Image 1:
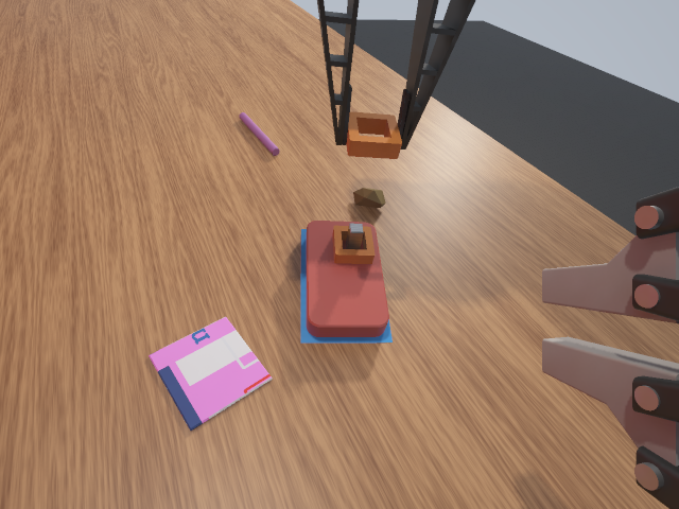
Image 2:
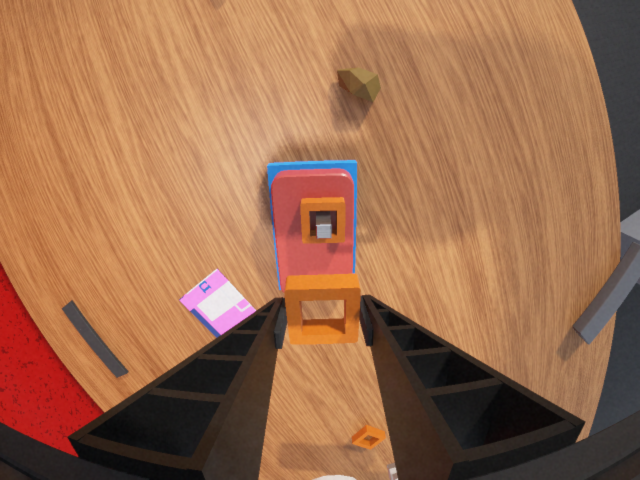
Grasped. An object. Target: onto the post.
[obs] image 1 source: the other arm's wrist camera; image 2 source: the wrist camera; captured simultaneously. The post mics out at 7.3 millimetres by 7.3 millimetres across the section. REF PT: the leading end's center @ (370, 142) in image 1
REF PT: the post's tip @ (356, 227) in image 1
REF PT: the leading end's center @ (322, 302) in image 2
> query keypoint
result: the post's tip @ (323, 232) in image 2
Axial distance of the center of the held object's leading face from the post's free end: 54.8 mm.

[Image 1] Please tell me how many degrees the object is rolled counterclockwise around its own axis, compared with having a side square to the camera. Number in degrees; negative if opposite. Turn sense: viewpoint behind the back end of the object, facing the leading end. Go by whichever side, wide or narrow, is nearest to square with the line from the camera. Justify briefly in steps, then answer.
Across its leading end, its midline runs from (345, 141) to (394, 144)
Square to the camera, that would run from (346, 138) to (394, 147)
So it's rolled about 13° counterclockwise
=> 13
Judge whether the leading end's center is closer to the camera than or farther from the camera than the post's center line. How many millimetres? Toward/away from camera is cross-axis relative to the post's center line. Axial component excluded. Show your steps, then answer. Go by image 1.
Image 1: leading end at (370, 142), post at (356, 227)
Image 2: leading end at (322, 302), post at (323, 232)
Let g be the gap along the axis, d the offset away from image 1's camera, and s the offset to the right in image 1
s ≈ -1.4 mm
In image 1 it looks 38.2 mm out along the axis: 0.7 g + 0.71 d = 38.2
In image 2 it looks 22.9 mm out along the axis: 0.42 g - 0.88 d + 0.22 s = 22.9
Solving: g = 54.8 mm, d = -0.2 mm
=> 0.2 mm closer
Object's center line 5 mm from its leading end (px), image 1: (372, 133)
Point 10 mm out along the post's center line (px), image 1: (359, 214)
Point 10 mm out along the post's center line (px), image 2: (324, 241)
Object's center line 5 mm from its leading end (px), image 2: (323, 312)
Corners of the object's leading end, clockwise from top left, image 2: (286, 275), (357, 272), (355, 326), (291, 328)
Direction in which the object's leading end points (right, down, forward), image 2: [-0.01, -0.44, 0.90]
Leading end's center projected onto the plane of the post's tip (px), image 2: (320, 232)
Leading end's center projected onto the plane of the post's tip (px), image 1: (353, 227)
